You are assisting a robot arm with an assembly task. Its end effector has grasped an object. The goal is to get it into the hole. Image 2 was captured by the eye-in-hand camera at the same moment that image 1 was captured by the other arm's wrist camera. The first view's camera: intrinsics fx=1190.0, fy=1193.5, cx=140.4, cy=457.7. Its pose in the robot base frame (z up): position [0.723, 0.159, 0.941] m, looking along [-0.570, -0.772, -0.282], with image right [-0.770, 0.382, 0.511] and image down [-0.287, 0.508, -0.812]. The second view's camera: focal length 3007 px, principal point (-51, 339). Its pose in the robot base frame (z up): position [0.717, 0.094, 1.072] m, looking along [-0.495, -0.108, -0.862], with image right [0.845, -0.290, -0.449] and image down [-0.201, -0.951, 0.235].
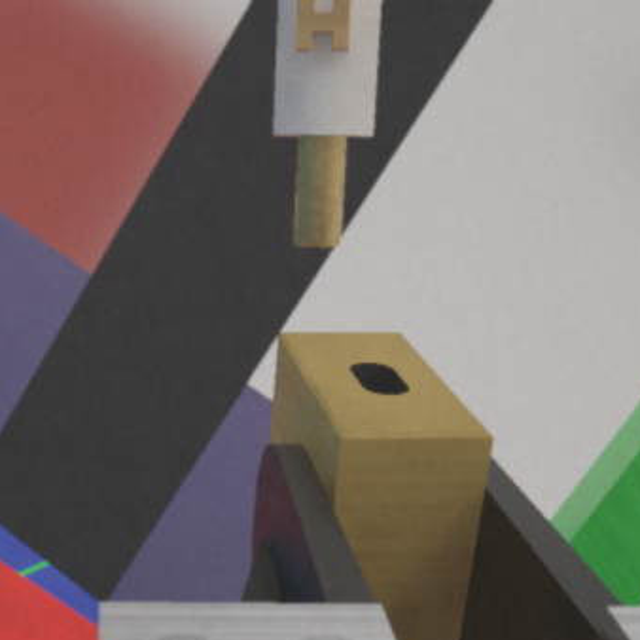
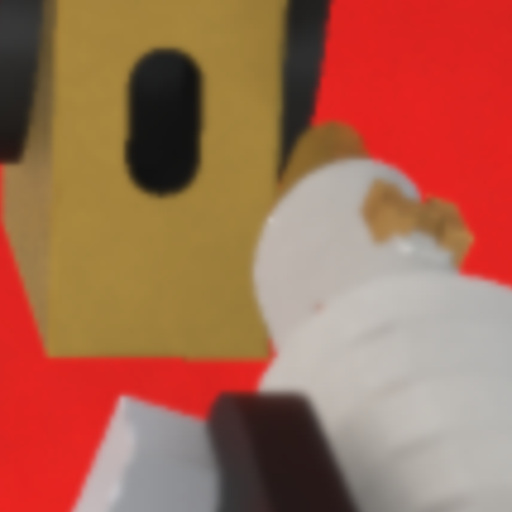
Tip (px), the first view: (317, 244)
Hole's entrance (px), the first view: (378, 378)
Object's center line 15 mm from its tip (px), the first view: (327, 51)
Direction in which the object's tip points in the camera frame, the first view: [-0.01, 0.97, 0.24]
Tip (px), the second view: (313, 188)
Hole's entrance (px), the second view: (164, 122)
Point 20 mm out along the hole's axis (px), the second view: (214, 194)
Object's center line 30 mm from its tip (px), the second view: (428, 461)
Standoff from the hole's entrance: 11.2 mm
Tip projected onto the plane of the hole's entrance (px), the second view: (278, 148)
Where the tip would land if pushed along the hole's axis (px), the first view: (305, 373)
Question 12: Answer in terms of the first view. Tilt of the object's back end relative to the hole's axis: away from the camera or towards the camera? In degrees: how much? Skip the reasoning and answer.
Away, 10.1 degrees
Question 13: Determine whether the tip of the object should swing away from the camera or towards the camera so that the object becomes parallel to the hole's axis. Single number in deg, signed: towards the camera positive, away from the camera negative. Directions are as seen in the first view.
-10.1
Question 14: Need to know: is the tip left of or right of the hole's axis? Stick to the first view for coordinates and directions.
Left
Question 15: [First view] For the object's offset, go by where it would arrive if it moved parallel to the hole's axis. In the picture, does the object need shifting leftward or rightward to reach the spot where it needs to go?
It needs shifting rightward.
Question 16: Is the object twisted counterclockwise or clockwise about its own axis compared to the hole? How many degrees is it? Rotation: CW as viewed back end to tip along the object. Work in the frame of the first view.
Clockwise, 18.2 degrees
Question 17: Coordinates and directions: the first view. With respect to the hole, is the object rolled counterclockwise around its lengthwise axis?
No
